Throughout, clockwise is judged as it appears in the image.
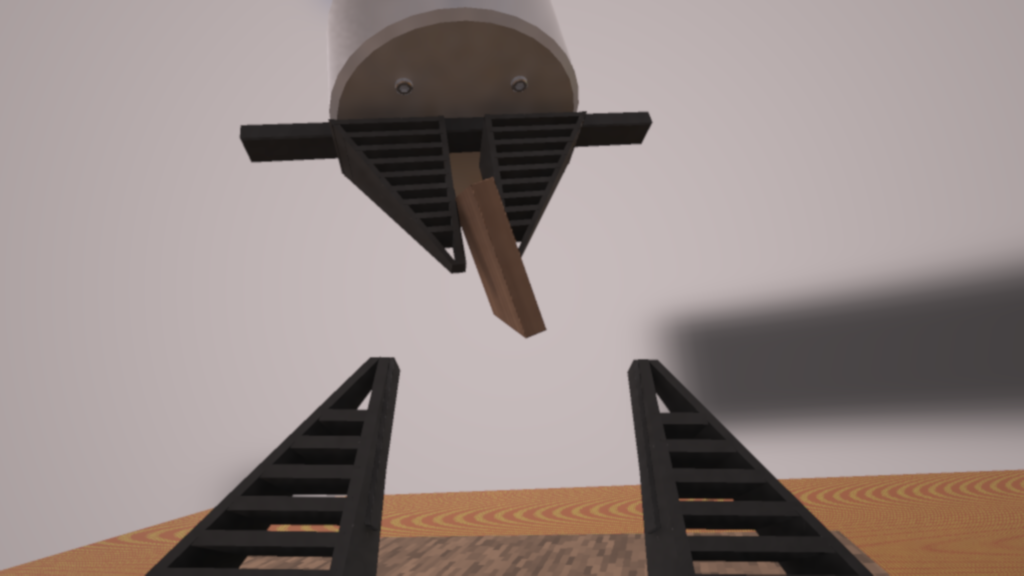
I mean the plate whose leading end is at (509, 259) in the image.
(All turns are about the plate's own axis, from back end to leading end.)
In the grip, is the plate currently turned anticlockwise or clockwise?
Anticlockwise
